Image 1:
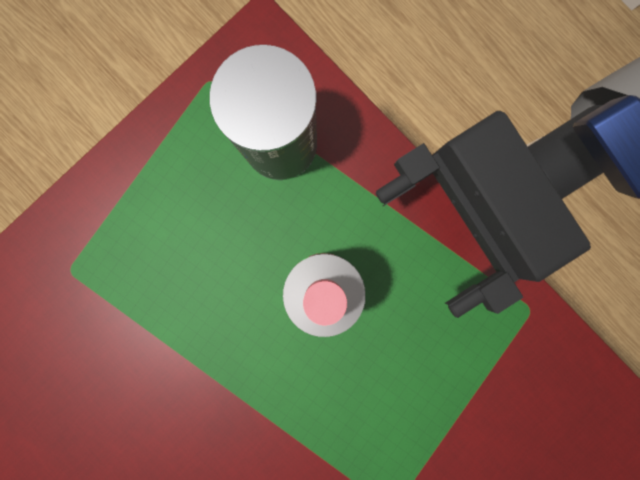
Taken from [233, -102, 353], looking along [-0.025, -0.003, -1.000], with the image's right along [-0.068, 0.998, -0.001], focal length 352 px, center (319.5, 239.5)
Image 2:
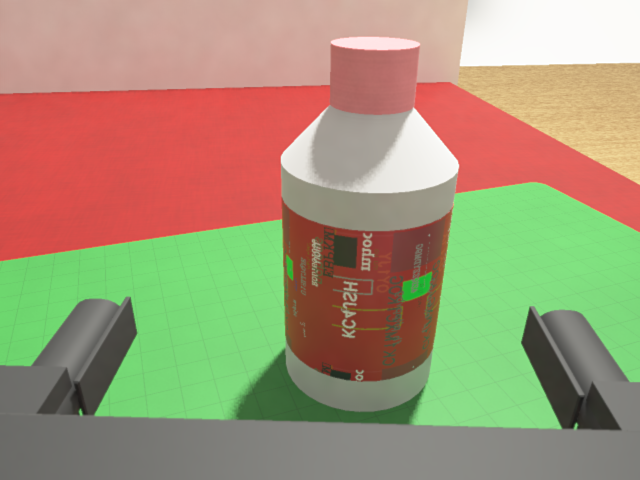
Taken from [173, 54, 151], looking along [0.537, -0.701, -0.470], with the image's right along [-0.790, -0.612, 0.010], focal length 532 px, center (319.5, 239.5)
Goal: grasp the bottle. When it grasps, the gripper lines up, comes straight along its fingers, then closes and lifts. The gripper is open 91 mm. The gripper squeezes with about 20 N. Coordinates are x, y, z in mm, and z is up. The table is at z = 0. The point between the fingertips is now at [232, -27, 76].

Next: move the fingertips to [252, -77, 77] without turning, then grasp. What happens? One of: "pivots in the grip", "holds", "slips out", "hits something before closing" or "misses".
slips out

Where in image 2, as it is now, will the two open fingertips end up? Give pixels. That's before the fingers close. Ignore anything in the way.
[229, 217] and [515, 223]

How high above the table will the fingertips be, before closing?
77 mm

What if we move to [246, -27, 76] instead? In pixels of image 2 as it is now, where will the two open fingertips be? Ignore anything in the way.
[101, 294] and [468, 303]

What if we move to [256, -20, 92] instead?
[37, 235] and [424, 244]

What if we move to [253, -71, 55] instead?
[220, 282] and [496, 288]

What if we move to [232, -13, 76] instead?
[76, 346] and [501, 357]

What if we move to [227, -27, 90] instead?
[138, 272] and [559, 282]
